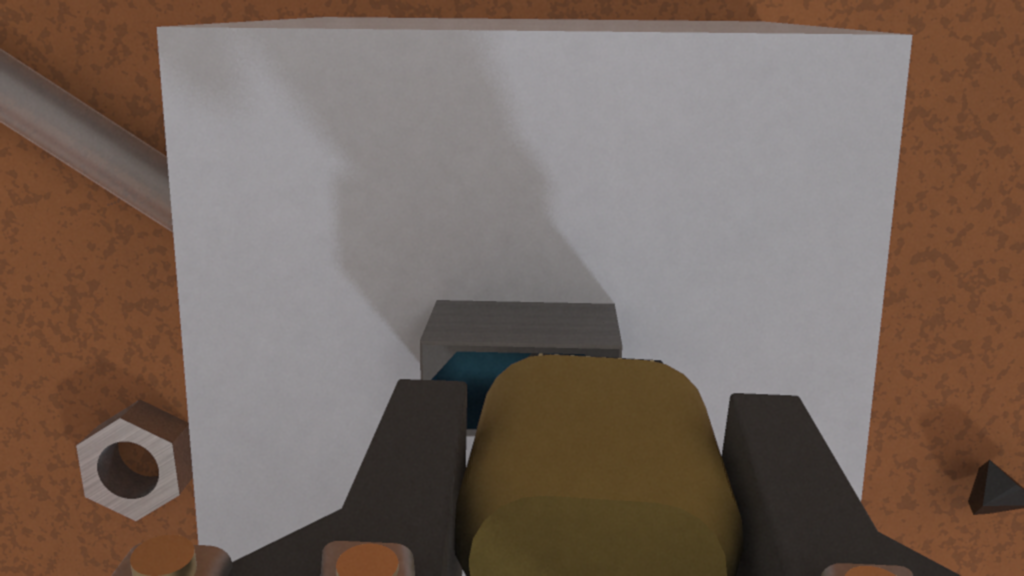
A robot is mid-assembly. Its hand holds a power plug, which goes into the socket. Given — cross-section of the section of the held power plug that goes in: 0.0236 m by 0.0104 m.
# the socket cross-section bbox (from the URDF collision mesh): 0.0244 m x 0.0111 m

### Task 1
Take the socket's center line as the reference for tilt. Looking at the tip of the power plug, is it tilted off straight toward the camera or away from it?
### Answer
Away
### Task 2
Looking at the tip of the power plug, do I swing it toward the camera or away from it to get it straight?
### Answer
Toward
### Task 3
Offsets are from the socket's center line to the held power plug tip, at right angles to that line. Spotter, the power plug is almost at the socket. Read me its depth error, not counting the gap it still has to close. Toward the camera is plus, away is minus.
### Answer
+1.2 mm
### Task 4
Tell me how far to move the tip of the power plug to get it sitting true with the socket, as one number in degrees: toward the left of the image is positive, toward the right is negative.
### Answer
1.6°
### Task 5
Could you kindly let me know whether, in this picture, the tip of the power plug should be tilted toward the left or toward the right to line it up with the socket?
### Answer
The tip should be tilted toward the left.
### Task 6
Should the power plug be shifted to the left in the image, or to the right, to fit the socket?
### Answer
It should be shifted to the left.
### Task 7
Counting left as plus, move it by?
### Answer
9.7 mm
